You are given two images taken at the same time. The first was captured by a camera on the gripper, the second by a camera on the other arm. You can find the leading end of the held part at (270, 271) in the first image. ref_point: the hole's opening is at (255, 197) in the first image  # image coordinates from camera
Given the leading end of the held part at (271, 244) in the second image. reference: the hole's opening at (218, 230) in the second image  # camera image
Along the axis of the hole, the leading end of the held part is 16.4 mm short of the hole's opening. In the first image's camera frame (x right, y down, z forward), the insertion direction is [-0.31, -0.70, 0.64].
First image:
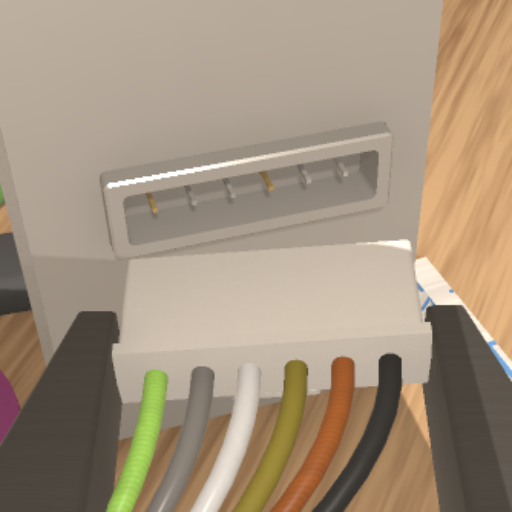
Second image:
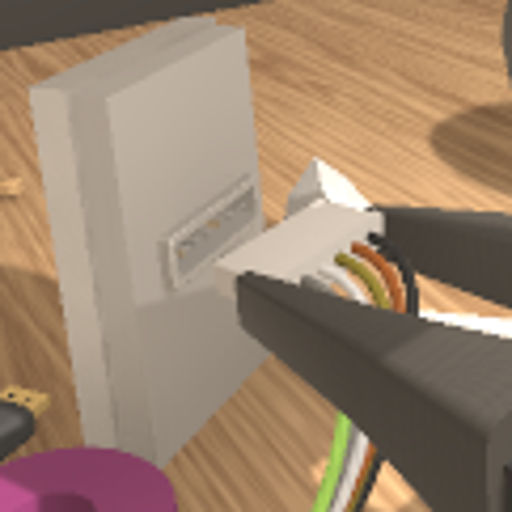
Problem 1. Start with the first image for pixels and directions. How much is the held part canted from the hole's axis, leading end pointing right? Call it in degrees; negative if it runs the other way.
16
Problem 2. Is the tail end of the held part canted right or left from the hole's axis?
Left
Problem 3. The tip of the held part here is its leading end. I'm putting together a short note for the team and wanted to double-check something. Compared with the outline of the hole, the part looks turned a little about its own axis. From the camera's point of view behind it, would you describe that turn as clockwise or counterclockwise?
Counterclockwise
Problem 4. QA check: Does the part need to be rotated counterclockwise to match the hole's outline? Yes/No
No
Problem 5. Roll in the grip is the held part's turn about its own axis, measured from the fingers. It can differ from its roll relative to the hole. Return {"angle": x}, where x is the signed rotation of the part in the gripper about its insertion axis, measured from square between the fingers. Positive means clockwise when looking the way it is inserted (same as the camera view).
{"angle": -4}
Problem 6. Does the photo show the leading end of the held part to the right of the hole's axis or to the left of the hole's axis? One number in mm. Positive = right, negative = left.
-2.7
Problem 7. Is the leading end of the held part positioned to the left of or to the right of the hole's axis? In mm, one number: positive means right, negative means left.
-2.7
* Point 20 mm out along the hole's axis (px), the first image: (296, 280)
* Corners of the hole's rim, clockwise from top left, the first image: (122, 197), (379, 149), (376, 198), (129, 246)
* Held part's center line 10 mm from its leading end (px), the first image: (271, 320)
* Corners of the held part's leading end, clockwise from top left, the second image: (212, 263), (321, 197), (325, 227), (217, 295)
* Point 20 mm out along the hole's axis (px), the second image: (289, 239)
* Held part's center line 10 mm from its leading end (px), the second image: (301, 254)
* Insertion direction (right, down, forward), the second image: [-0.89, -0.05, 0.46]
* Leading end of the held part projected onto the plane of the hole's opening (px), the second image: (213, 236)
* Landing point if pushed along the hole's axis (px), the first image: (238, 204)
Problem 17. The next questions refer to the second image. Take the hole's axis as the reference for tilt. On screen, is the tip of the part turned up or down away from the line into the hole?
up
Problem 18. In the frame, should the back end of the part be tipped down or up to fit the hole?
up
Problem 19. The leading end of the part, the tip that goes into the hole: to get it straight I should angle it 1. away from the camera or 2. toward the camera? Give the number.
2
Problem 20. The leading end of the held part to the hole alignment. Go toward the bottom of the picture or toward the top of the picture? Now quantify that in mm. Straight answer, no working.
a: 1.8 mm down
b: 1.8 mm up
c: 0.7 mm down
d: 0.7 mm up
b
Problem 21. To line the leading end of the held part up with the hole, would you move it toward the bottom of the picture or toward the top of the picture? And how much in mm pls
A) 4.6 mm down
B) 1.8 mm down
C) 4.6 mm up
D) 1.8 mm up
D
